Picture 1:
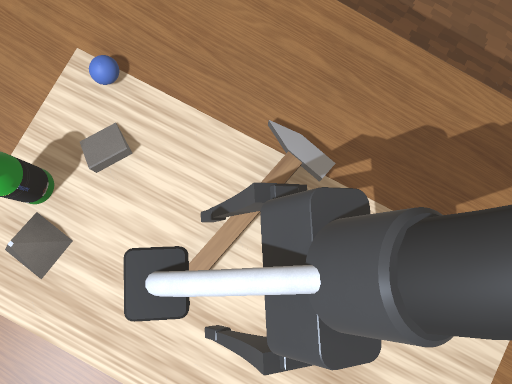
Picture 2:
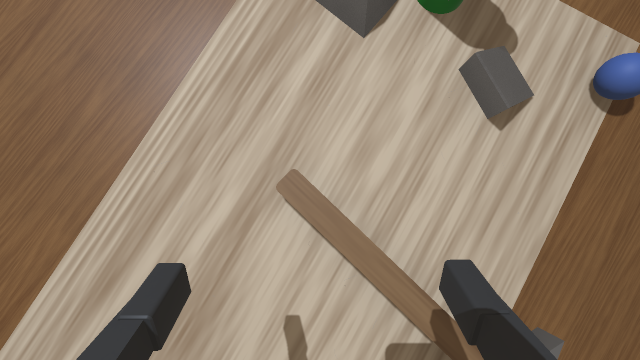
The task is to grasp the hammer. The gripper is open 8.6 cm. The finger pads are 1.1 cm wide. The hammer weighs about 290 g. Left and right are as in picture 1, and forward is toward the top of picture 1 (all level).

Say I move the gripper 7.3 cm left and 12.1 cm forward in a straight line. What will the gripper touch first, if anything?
Nothing
